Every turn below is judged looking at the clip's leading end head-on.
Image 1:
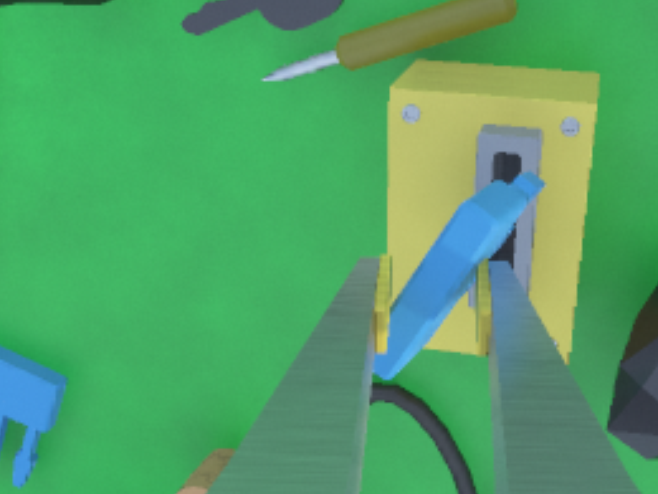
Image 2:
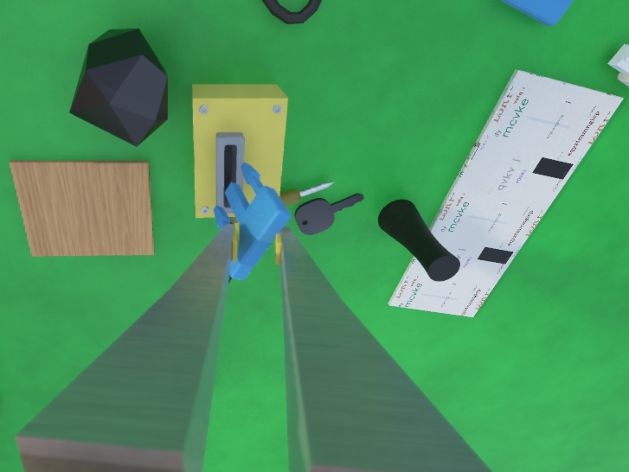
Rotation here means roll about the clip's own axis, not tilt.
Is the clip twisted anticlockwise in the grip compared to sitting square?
yes
